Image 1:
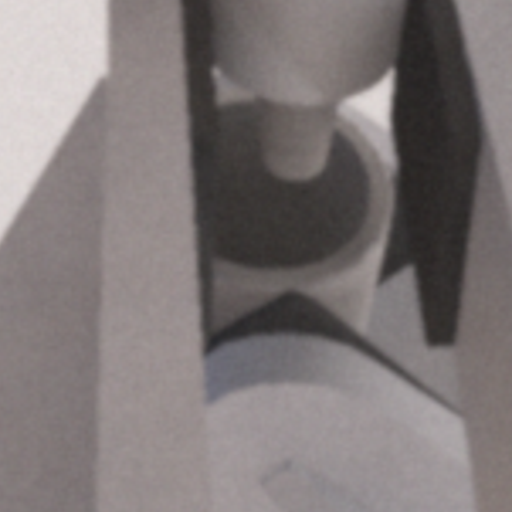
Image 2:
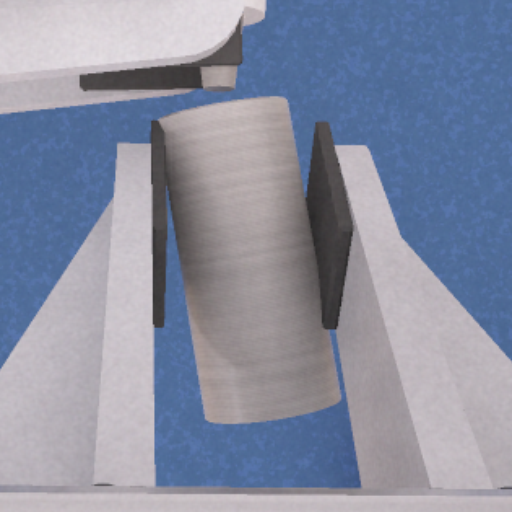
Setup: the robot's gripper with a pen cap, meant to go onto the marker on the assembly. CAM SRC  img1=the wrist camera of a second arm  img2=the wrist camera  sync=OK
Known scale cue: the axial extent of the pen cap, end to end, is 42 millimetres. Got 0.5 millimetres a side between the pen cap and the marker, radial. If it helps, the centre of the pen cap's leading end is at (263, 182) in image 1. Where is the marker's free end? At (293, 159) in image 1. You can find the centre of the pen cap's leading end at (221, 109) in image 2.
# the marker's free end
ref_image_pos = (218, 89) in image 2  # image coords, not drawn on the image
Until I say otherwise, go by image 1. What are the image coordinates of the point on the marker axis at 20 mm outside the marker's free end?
(280, 359)
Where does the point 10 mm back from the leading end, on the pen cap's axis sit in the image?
(250, 266)
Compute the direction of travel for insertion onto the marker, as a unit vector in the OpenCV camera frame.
[0.00, -0.84, -0.54]
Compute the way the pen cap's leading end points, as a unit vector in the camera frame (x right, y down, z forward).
[0.05, -0.74, -0.67]
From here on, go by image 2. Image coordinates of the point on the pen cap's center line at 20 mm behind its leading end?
(245, 250)
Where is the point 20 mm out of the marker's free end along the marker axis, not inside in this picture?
(219, 232)
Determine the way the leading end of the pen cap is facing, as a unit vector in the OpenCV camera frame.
[-0.16, -0.98, 0.14]
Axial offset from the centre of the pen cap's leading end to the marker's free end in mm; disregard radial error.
2.6 mm
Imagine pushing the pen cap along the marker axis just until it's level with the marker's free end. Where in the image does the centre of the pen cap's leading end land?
(221, 91)
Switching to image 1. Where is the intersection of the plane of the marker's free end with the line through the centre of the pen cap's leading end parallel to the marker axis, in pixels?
(265, 154)
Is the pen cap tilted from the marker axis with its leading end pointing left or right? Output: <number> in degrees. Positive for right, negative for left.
3.9
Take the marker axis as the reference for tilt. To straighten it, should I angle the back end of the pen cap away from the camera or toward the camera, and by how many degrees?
Toward the camera, 9.3 degrees
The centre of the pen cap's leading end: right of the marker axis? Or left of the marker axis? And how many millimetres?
2.0 mm left
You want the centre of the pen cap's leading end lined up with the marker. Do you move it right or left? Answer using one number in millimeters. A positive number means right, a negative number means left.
2.0
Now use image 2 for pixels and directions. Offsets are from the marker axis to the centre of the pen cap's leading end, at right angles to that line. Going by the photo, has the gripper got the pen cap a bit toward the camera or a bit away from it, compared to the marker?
A bit away from the camera, 2.0 mm.
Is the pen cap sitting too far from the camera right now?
Yes
